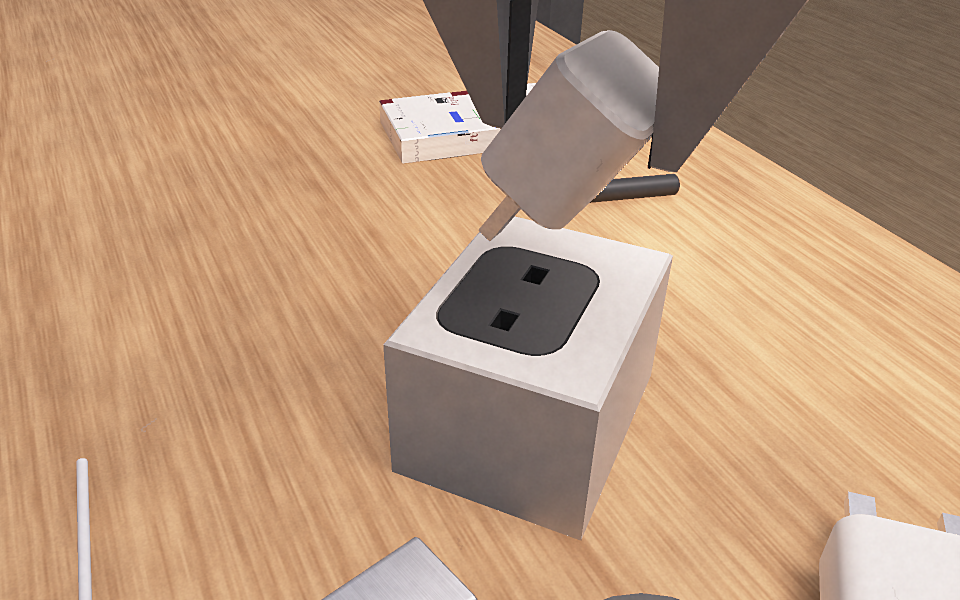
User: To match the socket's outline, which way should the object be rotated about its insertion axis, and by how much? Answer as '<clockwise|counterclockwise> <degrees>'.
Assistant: counterclockwise 5
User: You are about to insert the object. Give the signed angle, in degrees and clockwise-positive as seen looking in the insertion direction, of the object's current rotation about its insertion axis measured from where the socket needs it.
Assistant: +5°
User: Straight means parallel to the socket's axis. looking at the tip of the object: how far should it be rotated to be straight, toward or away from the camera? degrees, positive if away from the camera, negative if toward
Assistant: -9°
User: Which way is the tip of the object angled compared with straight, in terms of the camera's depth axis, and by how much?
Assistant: Away from the camera, 9°
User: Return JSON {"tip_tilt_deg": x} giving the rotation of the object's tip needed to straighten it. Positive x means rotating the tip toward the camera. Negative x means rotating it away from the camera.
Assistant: {"tip_tilt_deg": 9}
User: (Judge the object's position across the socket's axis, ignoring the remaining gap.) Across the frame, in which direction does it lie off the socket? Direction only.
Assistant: left
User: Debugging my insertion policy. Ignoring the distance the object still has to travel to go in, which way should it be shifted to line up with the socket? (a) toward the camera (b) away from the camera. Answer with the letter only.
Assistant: a
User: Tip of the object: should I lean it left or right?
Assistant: Right.
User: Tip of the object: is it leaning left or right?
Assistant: Left.
